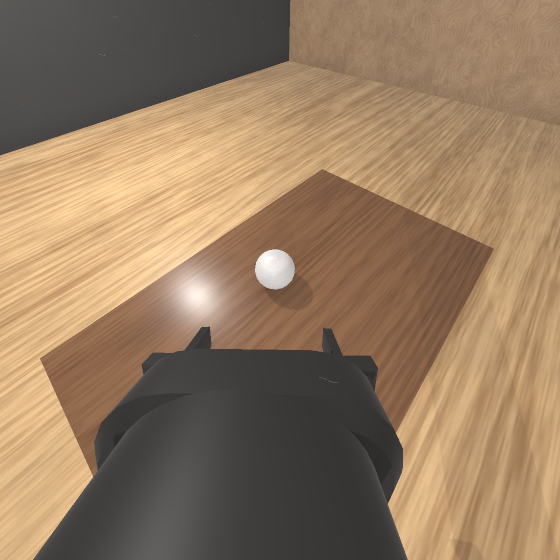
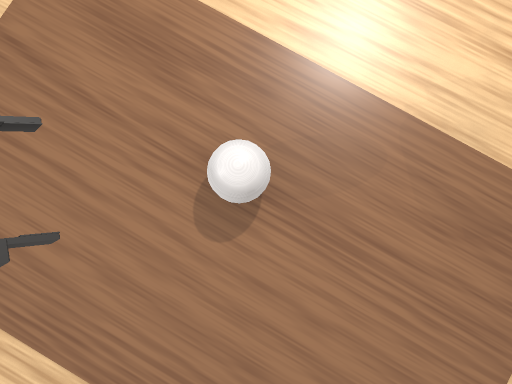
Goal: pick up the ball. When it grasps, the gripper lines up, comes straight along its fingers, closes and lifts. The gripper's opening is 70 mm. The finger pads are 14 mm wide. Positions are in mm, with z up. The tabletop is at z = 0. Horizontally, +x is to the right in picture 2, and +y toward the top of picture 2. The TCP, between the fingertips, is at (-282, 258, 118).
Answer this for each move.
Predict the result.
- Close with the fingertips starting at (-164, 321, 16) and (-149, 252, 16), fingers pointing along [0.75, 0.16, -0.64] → It's held firmly, and lifts cleanly.
